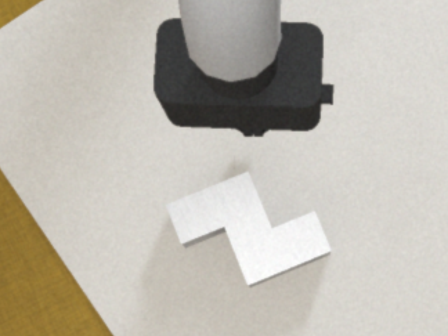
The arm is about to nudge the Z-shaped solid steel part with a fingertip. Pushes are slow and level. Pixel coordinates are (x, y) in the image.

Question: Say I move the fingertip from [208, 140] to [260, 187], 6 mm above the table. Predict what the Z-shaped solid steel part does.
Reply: It slides, and turns clockwise by about 15° (seen from above).
